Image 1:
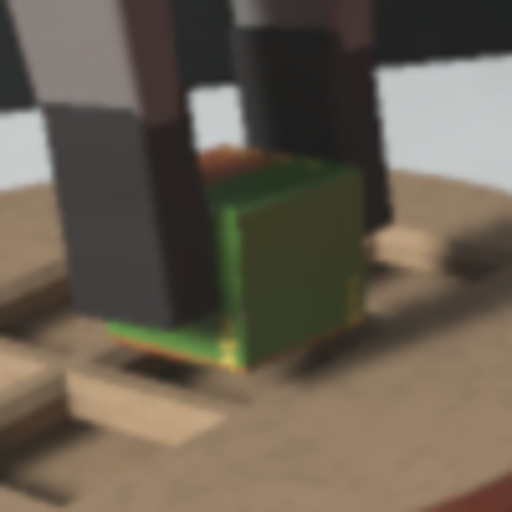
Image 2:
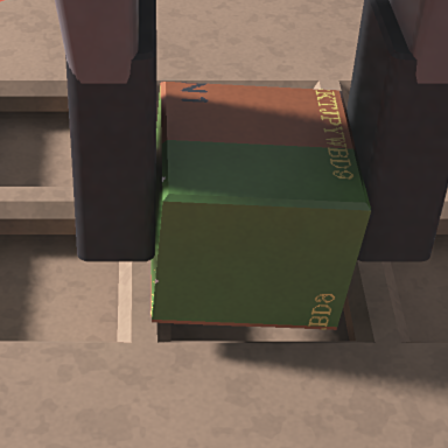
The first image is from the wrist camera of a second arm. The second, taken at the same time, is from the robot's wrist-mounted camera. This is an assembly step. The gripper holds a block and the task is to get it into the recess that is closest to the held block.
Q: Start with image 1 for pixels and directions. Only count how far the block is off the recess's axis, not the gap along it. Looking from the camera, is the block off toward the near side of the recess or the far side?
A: Near side

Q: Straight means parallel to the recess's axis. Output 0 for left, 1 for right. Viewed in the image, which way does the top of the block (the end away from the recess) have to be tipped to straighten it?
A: 0

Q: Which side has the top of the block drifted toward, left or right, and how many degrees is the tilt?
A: Right, 2°

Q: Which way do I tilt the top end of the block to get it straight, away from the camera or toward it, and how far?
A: Toward the camera, 3 degrees
